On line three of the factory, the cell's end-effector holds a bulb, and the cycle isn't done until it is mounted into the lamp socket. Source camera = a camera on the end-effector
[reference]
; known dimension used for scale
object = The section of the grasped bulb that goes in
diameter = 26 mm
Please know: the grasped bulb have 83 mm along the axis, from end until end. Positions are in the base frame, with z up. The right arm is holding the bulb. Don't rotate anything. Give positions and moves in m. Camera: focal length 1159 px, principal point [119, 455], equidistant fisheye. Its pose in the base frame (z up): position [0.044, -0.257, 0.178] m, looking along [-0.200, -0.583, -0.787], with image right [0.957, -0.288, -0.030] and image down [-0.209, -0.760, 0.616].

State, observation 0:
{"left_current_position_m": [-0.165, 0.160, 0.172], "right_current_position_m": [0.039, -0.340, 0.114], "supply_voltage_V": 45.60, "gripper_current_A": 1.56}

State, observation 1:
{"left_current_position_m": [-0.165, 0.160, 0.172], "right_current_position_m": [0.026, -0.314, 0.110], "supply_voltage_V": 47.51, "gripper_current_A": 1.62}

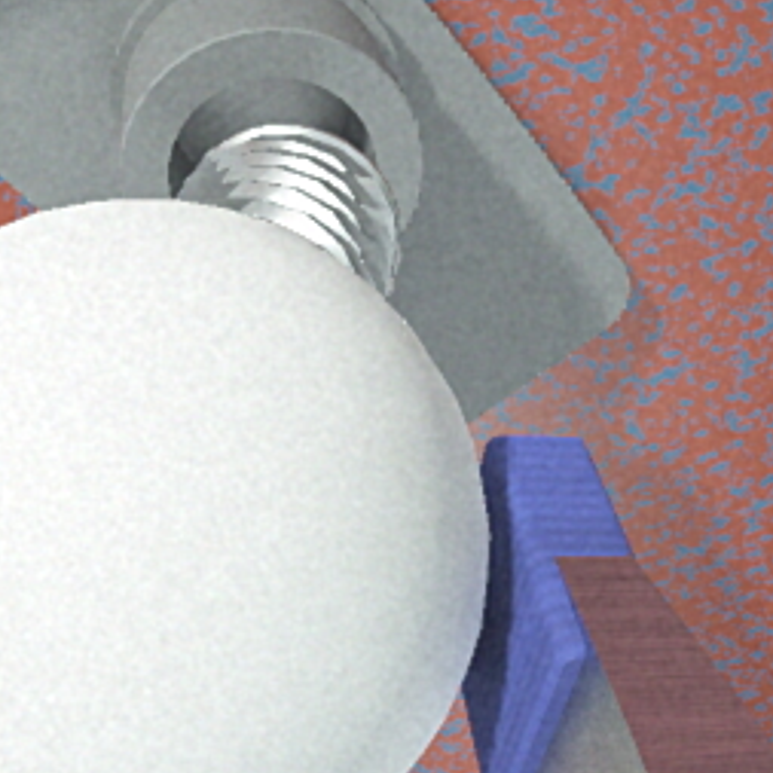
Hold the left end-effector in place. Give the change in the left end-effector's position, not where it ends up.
[0.000, 0.000, 0.000]

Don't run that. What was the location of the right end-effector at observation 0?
[0.039, -0.340, 0.114]

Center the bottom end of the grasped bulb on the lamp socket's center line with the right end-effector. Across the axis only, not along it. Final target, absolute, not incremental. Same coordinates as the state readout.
[0.025, -0.315, 0.110]
